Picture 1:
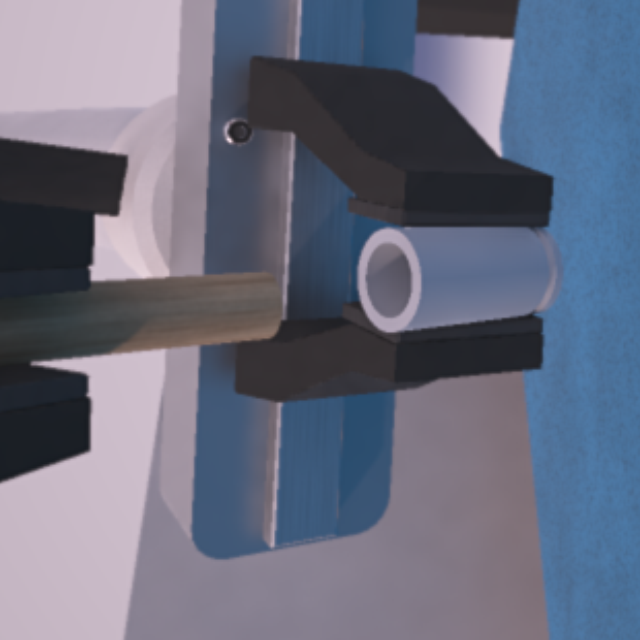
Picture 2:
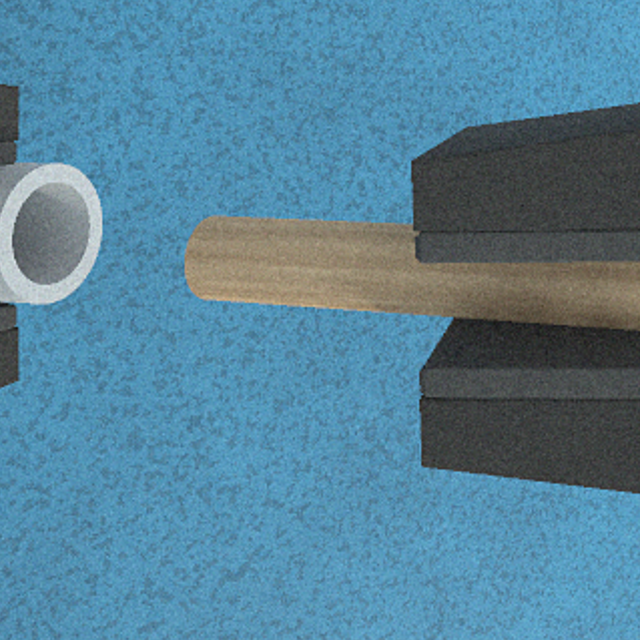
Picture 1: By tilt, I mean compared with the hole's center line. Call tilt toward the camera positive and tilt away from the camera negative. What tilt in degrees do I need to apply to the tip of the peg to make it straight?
-3°

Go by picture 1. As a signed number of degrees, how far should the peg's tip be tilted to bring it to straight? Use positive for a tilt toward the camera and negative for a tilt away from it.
-3°

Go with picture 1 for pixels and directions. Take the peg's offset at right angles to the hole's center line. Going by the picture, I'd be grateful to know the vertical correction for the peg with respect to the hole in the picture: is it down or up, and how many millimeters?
Up, 1.8 mm
